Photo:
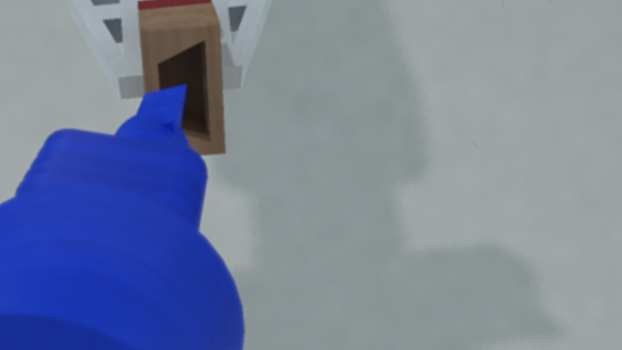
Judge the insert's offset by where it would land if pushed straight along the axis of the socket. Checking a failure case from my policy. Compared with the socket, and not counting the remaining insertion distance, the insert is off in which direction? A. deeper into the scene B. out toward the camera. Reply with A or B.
A
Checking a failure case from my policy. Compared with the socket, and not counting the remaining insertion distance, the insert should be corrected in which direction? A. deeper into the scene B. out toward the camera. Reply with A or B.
B
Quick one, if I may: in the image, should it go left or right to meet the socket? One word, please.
right
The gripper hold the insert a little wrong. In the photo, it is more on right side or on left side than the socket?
Left side
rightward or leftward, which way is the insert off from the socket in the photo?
leftward
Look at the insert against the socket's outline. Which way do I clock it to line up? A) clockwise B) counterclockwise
B
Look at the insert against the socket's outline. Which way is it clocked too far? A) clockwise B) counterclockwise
A
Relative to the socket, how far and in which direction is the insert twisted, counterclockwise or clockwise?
It's twisted 11° clockwise.
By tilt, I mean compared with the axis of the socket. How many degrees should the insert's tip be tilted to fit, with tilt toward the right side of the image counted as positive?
-10°
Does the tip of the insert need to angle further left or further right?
Further left
